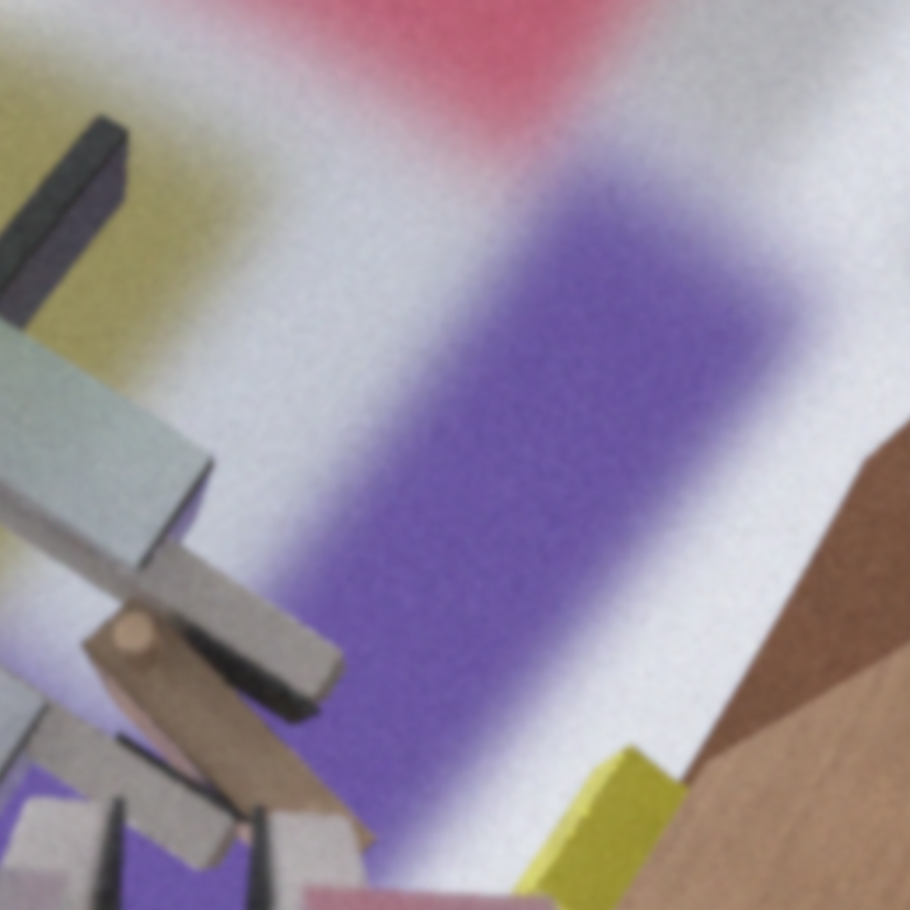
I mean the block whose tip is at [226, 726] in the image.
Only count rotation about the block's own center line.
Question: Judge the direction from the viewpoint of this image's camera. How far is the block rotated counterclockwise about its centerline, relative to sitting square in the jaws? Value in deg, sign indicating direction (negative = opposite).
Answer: -14

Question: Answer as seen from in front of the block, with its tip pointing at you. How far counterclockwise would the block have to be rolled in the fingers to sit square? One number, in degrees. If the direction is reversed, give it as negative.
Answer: 14

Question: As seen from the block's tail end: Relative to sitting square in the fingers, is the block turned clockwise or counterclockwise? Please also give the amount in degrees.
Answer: counterclockwise, 14 degrees
